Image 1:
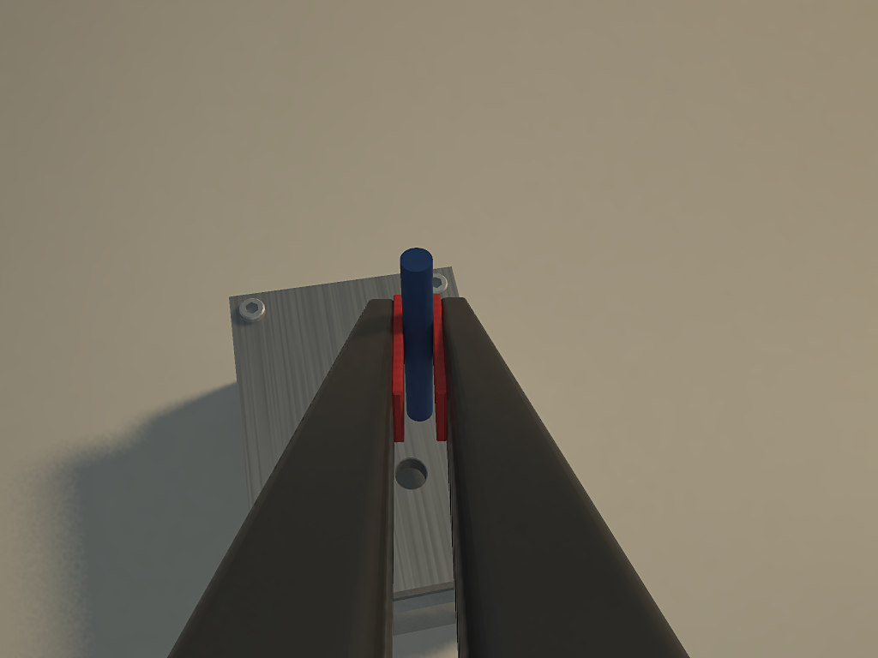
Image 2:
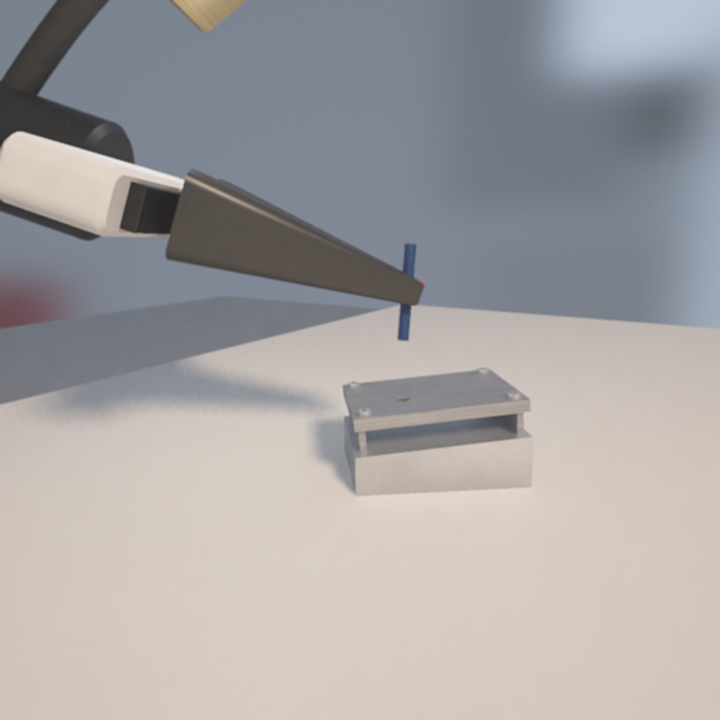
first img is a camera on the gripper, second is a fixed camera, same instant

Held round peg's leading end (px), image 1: [419, 410]
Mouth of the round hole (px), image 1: [410, 473]
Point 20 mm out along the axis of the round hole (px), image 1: [413, 438]
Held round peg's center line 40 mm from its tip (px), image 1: [416, 274]
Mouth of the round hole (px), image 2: [402, 399]
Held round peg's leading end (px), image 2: [403, 339]
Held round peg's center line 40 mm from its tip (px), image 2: [410, 251]
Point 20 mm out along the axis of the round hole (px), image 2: [399, 358]
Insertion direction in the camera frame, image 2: [0.08, 0.97, 0.23]
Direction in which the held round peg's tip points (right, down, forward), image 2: [-0.06, 0.98, 0.20]
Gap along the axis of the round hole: 28.8 mm
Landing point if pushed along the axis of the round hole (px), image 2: [407, 399]
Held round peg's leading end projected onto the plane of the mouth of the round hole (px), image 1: [414, 464]
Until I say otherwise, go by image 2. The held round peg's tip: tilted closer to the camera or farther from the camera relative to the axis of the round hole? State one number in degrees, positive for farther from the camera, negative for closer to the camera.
-2.7
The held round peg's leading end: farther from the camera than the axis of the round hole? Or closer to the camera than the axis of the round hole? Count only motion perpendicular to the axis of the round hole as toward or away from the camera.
Closer
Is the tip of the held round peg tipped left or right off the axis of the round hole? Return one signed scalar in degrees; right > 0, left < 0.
-8.2
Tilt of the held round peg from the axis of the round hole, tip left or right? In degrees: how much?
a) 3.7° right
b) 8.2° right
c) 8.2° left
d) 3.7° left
c
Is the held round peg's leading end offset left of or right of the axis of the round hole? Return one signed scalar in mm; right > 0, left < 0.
2.3
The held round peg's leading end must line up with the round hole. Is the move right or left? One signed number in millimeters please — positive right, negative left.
-2.3
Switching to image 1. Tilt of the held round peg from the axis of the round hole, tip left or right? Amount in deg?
Right, 3.5°
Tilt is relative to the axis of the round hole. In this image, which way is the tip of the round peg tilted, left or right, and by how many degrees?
Right, 3.5 degrees
